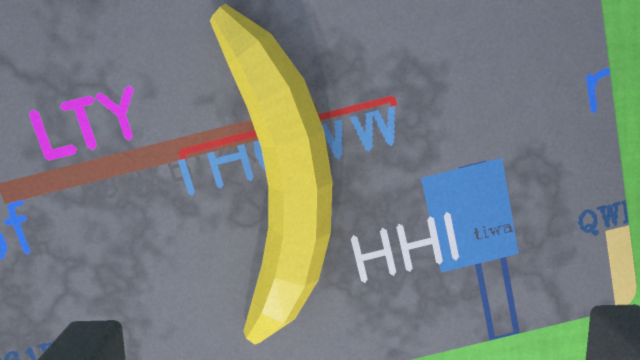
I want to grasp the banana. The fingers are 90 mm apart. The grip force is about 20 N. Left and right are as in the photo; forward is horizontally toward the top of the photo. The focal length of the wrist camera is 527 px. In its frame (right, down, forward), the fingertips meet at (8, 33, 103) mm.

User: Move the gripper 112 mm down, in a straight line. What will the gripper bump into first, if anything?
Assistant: Nothing

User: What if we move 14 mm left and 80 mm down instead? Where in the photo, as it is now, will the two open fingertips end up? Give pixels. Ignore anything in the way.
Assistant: (159, 230) and (423, 223)
